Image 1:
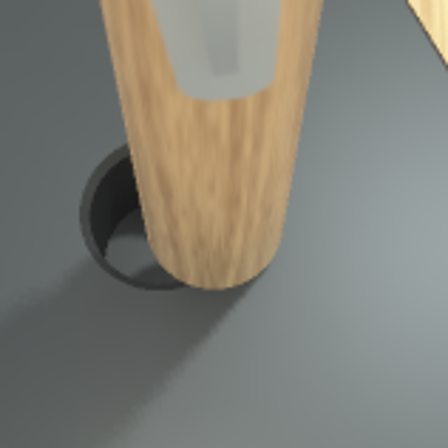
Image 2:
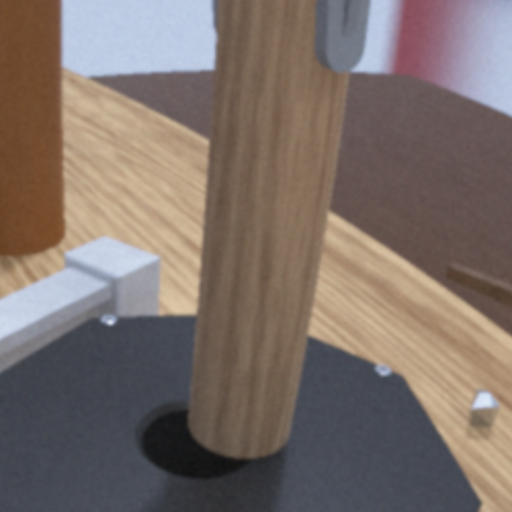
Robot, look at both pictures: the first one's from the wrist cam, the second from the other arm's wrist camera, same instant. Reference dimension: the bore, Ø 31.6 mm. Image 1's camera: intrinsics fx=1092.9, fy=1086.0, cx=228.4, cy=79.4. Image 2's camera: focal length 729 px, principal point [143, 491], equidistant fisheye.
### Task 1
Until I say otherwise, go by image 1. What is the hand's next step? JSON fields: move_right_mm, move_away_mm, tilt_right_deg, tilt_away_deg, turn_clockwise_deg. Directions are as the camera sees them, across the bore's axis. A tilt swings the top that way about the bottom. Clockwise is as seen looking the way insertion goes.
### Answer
{"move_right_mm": -11.2, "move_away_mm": 4.7, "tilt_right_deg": 0, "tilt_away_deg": 0, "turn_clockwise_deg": 0}
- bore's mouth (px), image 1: [161, 210]
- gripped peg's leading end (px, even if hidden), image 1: [214, 224]
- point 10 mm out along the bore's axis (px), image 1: [159, 195]
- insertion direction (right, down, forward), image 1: [-0.01, 0.43, 0.90]
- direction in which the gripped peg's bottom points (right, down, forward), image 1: [-0.01, 0.43, 0.90]
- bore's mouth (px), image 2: [197, 436]
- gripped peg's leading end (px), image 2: [238, 429]
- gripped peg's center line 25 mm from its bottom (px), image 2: [248, 357]
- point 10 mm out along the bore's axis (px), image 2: [199, 409]
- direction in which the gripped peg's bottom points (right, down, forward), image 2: [-0.02, 0.72, 0.69]
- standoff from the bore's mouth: 1.4 mm
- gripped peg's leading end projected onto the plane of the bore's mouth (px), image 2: [237, 433]
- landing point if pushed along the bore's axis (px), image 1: [214, 226]
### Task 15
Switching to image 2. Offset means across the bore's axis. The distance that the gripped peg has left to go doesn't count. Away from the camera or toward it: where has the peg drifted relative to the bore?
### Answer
Away from it
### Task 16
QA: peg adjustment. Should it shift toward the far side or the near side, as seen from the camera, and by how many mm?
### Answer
Near side, 3.8 mm
